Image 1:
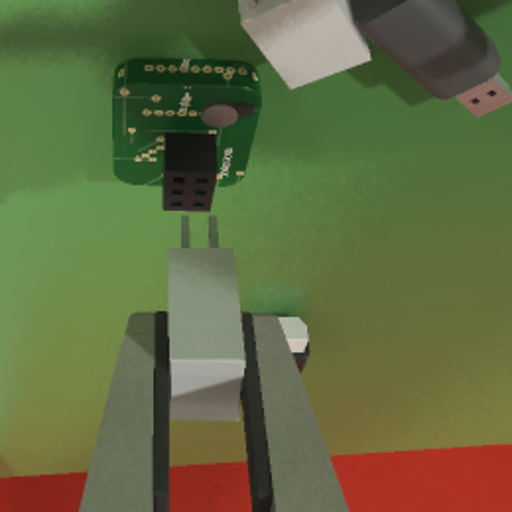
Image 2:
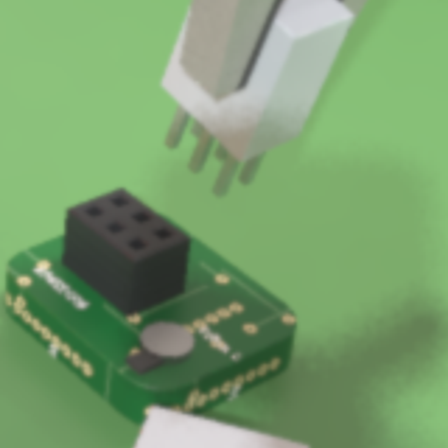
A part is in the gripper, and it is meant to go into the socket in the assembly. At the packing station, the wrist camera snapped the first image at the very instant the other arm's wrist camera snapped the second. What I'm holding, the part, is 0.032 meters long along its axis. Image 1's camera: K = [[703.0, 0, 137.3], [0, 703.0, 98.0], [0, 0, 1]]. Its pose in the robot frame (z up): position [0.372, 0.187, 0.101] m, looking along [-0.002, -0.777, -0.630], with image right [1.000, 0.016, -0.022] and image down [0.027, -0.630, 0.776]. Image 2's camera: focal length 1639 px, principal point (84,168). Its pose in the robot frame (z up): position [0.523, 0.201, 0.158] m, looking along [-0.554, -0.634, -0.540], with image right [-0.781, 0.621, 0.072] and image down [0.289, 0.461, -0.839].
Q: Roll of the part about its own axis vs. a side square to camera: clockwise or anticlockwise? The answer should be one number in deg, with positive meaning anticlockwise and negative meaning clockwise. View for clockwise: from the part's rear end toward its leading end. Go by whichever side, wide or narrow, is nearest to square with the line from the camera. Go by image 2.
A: -32

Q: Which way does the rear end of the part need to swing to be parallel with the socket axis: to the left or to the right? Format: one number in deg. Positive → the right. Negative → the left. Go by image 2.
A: -11

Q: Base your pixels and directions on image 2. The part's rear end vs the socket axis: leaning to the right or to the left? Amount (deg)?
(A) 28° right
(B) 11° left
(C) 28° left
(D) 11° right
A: D

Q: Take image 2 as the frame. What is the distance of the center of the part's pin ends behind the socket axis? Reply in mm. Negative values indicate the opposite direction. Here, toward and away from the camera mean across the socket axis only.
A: -10.7

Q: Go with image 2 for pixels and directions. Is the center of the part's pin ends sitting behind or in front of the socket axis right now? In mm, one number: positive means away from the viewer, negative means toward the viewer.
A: -10.7

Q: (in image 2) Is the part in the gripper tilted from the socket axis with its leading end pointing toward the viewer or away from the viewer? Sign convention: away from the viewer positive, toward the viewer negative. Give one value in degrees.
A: +10

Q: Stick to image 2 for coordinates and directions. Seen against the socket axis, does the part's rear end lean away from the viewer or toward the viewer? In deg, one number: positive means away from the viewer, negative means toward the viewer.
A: -10
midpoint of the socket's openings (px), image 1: (188,193)
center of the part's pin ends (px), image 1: (197,237)
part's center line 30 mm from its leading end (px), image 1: (205,382)
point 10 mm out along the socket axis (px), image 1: (190,234)
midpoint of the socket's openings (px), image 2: (128,221)
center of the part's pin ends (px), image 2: (207,162)
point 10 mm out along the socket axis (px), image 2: (134,165)
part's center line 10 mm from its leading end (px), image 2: (229,110)
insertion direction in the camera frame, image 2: [-0.07, 0.84, 0.54]
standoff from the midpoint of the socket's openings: 18.7 mm
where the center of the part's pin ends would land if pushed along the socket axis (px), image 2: (193,271)
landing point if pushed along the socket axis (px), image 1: (195,155)
